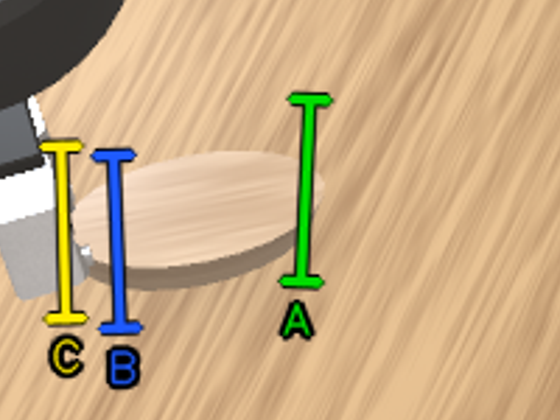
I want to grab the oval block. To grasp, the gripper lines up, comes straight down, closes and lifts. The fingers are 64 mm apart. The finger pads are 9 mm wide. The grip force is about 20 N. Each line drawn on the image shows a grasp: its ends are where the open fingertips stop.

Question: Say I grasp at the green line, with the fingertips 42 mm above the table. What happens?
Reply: The fingers miss it, and close on air.
